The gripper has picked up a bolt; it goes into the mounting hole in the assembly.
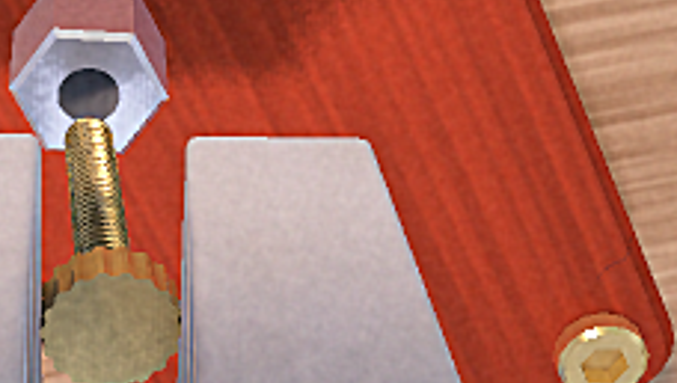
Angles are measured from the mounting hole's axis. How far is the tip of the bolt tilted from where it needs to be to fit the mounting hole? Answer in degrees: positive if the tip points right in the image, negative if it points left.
-4°
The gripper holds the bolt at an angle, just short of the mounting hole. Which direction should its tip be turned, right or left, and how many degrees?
Right, 4 degrees
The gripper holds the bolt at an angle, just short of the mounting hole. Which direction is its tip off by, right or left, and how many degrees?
Left, 4 degrees
